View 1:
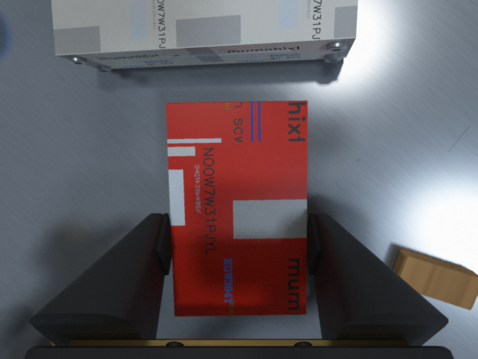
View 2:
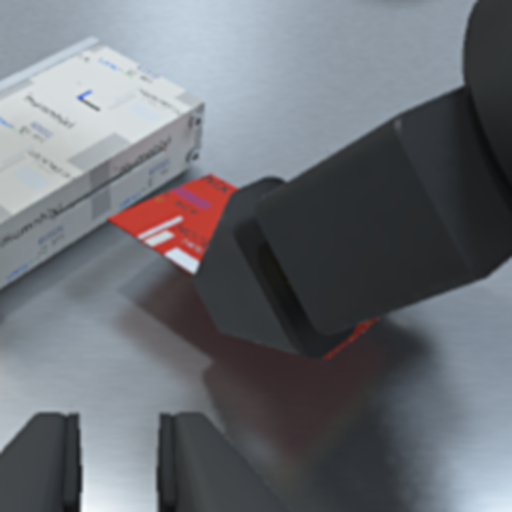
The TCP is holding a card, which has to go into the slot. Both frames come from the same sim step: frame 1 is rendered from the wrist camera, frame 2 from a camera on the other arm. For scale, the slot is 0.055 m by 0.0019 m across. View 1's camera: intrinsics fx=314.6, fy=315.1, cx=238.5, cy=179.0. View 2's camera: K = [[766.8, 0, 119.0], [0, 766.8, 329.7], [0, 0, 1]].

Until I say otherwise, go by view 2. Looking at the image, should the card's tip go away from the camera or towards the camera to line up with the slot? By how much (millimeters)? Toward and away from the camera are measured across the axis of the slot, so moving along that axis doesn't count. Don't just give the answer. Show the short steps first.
View 2: tip at x=161, y=195, slot at x=110, y=182
View 1: tip at x=236, y=101, slot at x=217, y=54
Let g be the gap along the axis, d the offset away from view 2's camera, and s the offset downward in view 2
s ≈ -6.1 mm
In view 2 it looks 17.1 mm out along the axis: 0.82 g + 0.58 d + 0.01 s = 17.1
In view 1 it looks 7.1 mm across the axis (right is positive): 0.83 d - 0.55 s = 7.1
Solving: g = 17.7 mm, d = 4.5 mm
Answer: towards, 4.5 mm
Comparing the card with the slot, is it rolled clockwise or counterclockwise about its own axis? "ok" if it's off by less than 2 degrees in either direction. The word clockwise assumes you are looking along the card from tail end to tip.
clockwise
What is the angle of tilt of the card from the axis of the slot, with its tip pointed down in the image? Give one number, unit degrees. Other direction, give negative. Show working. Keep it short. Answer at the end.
Tip at x=161, y=195
50 mm back along its center line: x=277, y=262
If it were straight, that would be at x=274, y=268
The difference has a component of 6.2 px up in the image
At about 3.21 px/mm, that's 6.2 / 3.21 = 1.9 mm
Its tail end leans asin(1.9 / 50) = 2° that way, so its tip points down in the image
Answer: +2
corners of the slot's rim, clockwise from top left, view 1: x=151, y=57, x=289, y=49, x=289, y=51, x=153, y=58
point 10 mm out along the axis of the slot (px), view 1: x=217, y=81
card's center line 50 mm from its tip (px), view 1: x=238, y=229
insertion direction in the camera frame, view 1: [0.00, -0.99, -0.14]
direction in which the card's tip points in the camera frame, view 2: [-0.71, -0.51, 0.49]
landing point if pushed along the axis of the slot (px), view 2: x=126, y=172
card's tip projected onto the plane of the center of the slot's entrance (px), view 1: x=236, y=52
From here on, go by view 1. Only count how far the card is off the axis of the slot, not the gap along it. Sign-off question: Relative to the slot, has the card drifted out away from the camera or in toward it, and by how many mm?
In toward the camera, 2.4 mm
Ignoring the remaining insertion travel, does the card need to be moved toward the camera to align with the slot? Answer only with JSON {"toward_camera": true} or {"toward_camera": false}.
{"toward_camera": false}
